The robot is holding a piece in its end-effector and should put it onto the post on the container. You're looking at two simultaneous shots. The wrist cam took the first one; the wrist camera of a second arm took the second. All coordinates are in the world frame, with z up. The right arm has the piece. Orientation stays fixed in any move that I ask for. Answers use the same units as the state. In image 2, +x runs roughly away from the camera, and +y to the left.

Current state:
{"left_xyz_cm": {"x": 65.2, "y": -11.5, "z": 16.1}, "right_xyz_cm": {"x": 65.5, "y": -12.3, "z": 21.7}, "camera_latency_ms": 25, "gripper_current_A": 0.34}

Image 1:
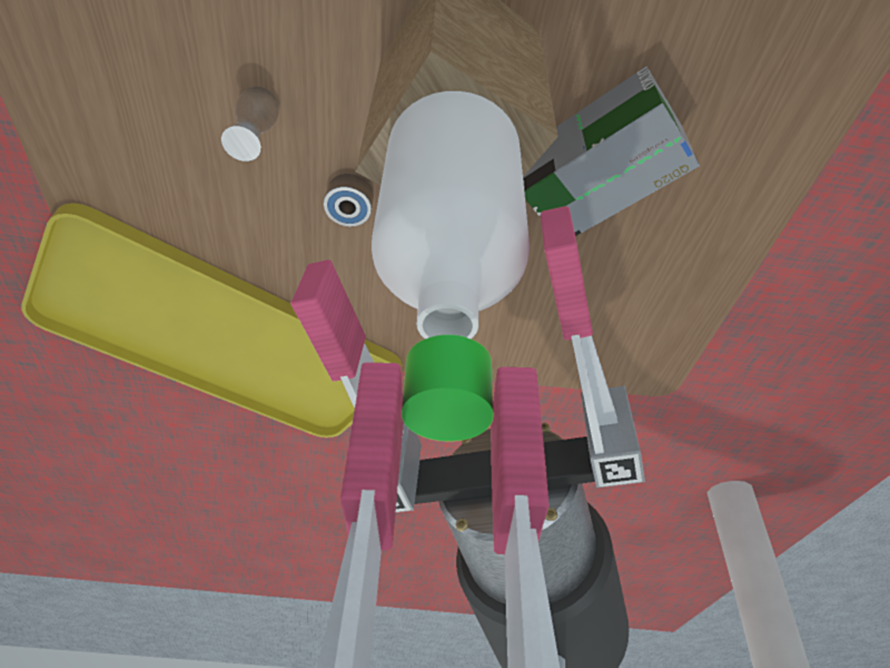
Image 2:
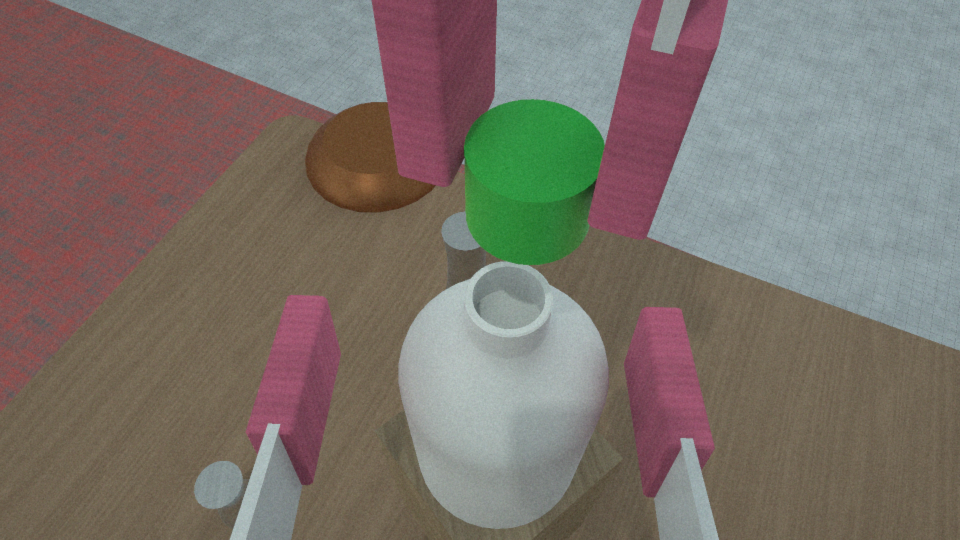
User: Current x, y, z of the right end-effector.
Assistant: {"x": 65.5, "y": -12.3, "z": 21.7}

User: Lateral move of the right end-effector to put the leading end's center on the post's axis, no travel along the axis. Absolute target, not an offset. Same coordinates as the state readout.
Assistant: {"x": 64.9, "y": -12.1, "z": 21.7}

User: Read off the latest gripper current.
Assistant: 0.34 A

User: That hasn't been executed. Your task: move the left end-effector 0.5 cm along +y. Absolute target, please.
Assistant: {"x": 65.2, "y": -11.0, "z": 16.1}
